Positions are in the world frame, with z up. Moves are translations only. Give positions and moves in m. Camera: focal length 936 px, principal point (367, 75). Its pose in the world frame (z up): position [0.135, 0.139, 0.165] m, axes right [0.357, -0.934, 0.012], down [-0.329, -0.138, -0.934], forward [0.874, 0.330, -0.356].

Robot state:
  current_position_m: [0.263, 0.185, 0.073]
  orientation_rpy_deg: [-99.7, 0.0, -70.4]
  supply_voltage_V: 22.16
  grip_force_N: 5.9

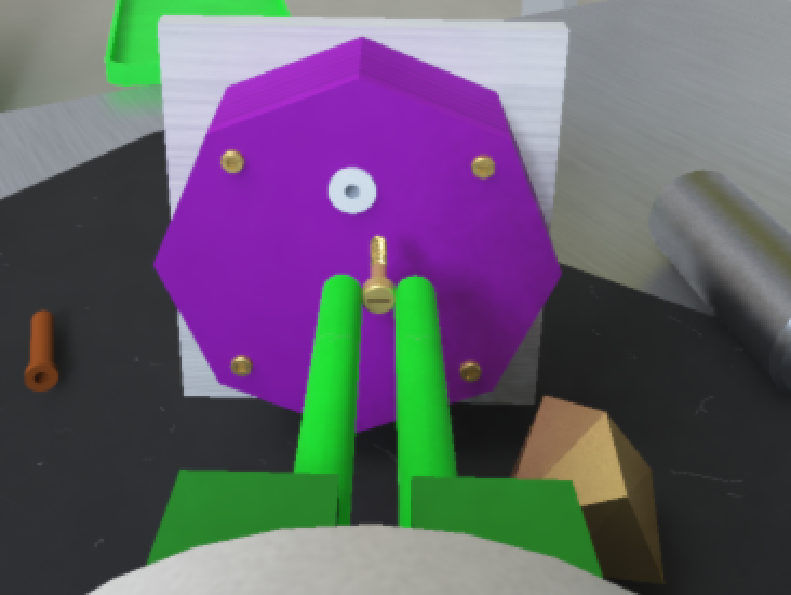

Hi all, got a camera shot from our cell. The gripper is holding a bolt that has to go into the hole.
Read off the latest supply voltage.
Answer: 22.16 V
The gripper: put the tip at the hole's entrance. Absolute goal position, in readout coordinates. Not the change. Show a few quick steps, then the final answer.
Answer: Now at [0.263, 0.185, 0.073]
Move by [0.017, 0.012, 0.000]
x: 0.263 + 0.017 = 0.280
y: 0.185 + 0.012 = 0.197
z: 0.073 + 0.000 = 0.073
Final answer: [0.280, 0.197, 0.073]
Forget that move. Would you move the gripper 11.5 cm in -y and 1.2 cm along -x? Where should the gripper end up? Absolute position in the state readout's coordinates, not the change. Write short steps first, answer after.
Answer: Now at [0.263, 0.185, 0.073]
Move by [-0.012, -0.115, 0.000]
x: 0.263 - 0.012 = 0.251
y: 0.185 - 0.115 = 0.070
z: 0.073 + 0.000 = 0.073
Final answer: [0.251, 0.070, 0.073]
